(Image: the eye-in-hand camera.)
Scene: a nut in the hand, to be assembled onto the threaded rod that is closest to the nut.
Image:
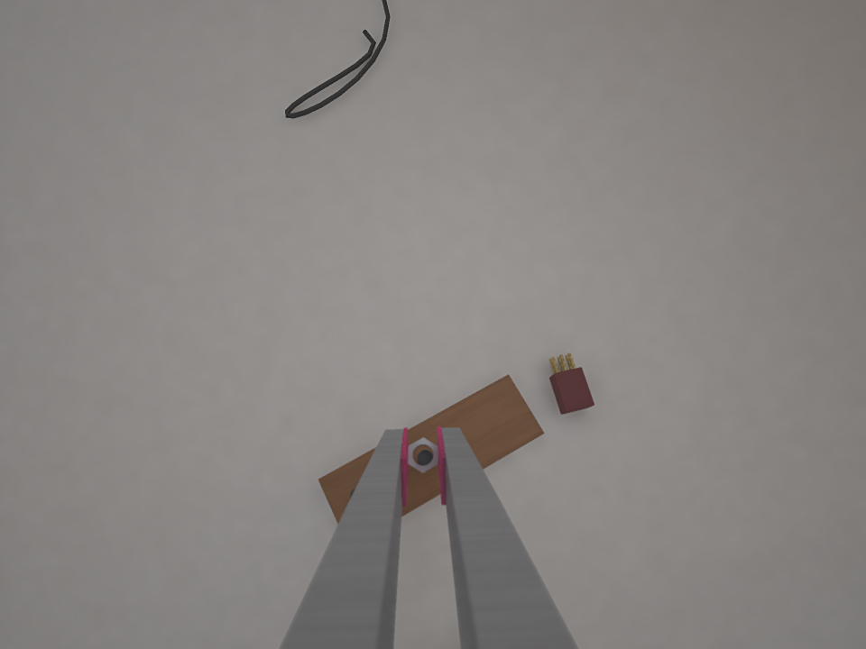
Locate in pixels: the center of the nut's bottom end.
[423, 455]

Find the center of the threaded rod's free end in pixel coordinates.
[425, 458]

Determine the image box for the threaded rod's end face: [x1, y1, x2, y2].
[417, 449, 433, 466]

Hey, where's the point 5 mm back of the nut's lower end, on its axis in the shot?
[422, 454]

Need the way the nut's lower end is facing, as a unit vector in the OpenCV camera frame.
[-0.02, 0.32, 0.95]

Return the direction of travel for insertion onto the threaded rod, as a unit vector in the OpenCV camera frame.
[-0.02, 0.32, 0.95]

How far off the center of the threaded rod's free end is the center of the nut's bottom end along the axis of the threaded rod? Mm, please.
Hard to tell from nearly end-on: roughly 0 to 17 mm. A side view would settle it.

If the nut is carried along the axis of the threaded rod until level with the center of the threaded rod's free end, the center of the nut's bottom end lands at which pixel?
[423, 457]

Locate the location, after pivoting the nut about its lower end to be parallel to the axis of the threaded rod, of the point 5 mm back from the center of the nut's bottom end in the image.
[422, 454]
